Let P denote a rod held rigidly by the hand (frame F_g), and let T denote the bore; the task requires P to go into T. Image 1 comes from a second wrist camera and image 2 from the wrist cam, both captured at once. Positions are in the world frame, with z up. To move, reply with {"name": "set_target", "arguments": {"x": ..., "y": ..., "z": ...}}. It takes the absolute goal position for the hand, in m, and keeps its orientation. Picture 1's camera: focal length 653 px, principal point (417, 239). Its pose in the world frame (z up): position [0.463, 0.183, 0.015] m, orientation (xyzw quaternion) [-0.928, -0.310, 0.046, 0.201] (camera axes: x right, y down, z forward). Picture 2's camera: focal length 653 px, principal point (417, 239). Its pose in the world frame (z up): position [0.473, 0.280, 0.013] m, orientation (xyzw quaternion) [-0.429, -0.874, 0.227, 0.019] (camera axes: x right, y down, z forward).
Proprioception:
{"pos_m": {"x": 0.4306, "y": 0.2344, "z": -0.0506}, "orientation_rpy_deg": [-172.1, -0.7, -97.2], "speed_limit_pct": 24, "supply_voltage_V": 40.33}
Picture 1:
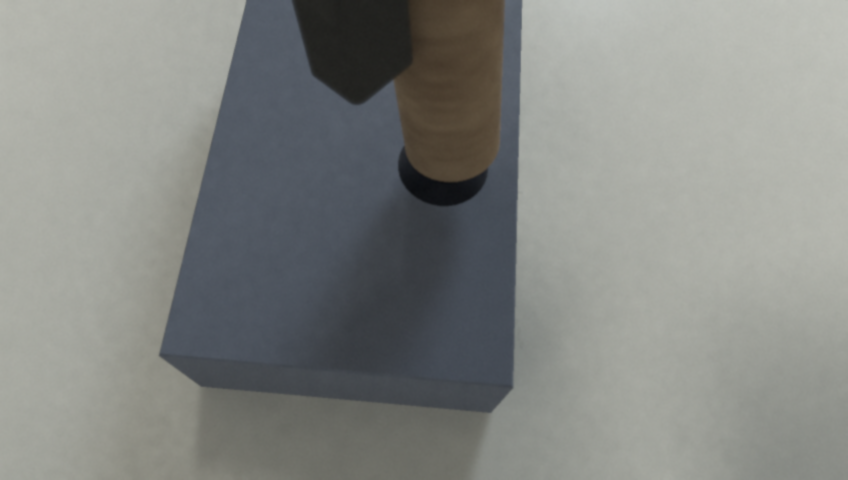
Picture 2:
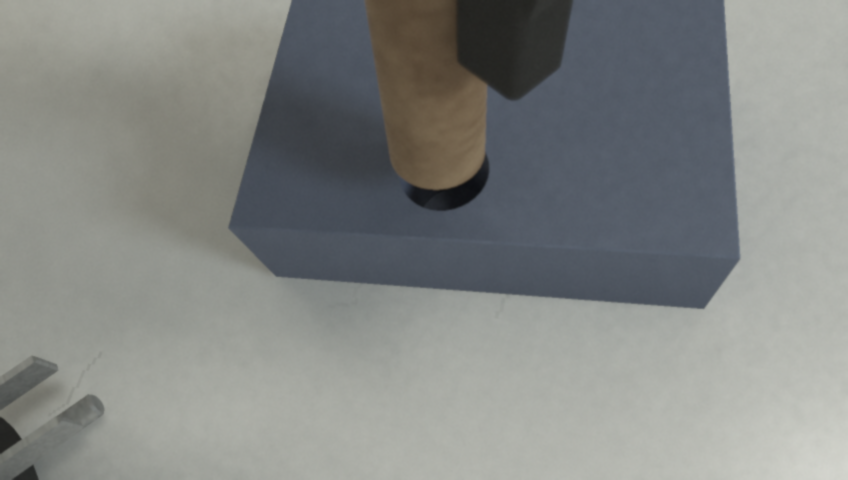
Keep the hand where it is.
{"name": "set_target", "arguments": {"x": 0.4306, "y": 0.2344, "z": -0.0506}}
